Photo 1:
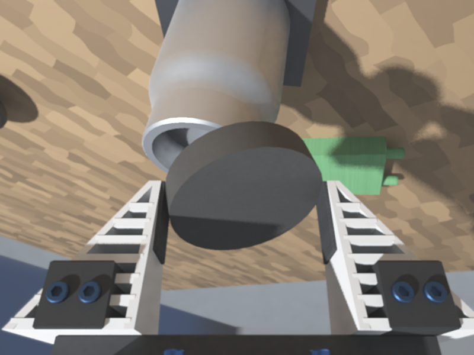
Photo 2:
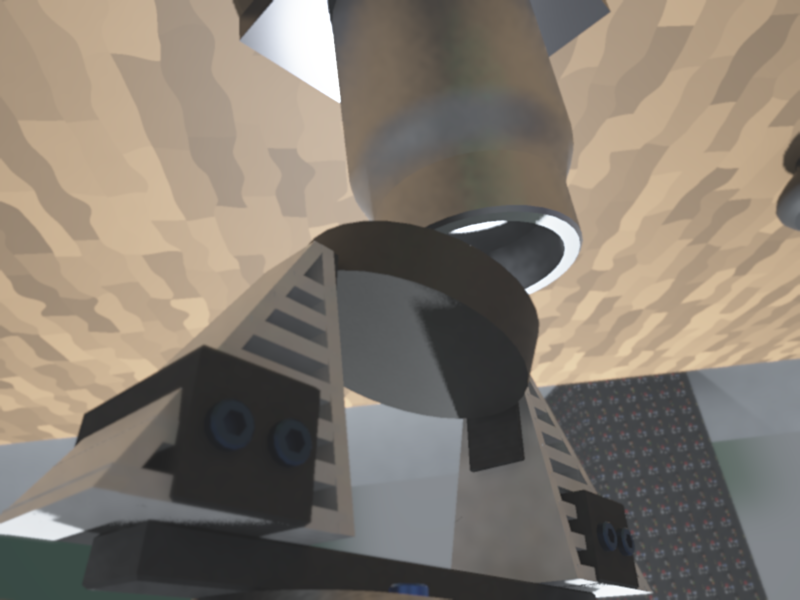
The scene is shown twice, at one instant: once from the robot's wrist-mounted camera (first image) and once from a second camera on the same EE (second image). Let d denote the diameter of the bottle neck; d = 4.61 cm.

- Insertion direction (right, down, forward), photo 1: [0.16, -0.86, 0.49]
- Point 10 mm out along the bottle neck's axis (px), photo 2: (490, 307)
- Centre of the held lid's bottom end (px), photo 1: (239, 179)
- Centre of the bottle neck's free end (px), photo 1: (200, 158)
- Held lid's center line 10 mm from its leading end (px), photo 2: (401, 346)
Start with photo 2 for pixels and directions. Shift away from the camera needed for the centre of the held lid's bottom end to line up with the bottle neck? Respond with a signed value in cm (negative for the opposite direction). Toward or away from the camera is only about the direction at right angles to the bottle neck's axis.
1.00
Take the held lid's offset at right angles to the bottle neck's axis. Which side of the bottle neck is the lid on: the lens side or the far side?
the lens side
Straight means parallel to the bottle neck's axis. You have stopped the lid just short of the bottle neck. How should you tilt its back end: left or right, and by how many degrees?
Right, 23°
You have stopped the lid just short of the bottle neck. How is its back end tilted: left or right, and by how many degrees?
Left, 23°
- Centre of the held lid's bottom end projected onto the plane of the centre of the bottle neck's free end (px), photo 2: (407, 260)
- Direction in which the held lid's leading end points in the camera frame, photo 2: [0.30, -0.79, 0.54]
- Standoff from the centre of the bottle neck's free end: 1.13 cm
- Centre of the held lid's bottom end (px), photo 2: (415, 306)
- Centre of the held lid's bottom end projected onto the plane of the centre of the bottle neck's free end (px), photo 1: (244, 153)
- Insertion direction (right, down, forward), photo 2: [-0.13, -0.89, 0.44]
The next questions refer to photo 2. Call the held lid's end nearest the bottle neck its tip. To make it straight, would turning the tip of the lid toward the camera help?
Yes
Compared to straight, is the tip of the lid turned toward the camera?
No
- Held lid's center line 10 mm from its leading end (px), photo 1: (246, 201)
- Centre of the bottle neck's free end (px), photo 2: (482, 268)
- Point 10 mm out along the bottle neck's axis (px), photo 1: (194, 180)
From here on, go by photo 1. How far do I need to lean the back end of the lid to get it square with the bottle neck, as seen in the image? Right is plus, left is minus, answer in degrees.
-20°
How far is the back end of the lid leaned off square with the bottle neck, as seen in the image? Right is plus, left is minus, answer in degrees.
20°
